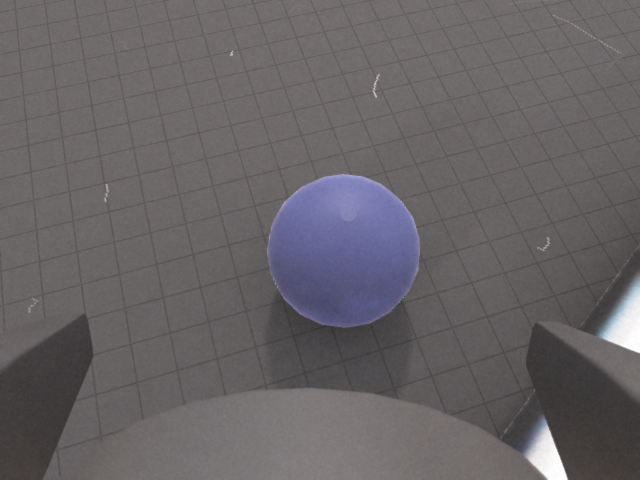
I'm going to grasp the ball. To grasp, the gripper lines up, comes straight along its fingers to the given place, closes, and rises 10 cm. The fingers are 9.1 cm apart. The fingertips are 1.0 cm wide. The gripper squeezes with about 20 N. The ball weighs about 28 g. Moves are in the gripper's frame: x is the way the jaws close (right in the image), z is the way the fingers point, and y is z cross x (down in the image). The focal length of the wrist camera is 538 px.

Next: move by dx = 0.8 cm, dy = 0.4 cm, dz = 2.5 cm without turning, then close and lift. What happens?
The fingers miss it, and close on air.

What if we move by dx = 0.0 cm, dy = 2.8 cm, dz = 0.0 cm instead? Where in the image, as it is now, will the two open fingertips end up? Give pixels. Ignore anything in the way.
(108, 438) and (507, 445)

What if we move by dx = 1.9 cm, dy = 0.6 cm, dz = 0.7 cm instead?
(192, 343) and (598, 351)
